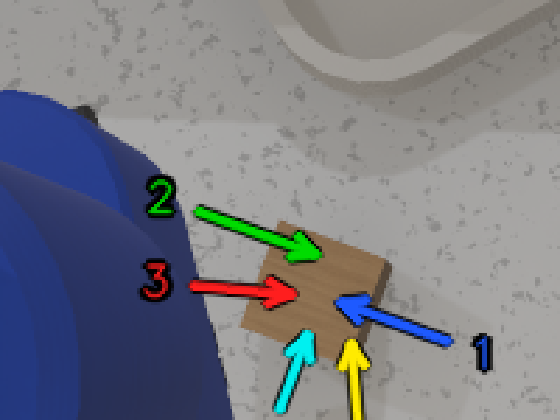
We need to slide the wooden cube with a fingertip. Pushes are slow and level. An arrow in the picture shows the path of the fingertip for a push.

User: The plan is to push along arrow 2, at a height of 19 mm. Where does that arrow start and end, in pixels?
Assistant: From (198, 211) to (315, 254)

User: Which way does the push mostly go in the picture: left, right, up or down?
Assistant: right

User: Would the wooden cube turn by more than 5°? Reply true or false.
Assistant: true
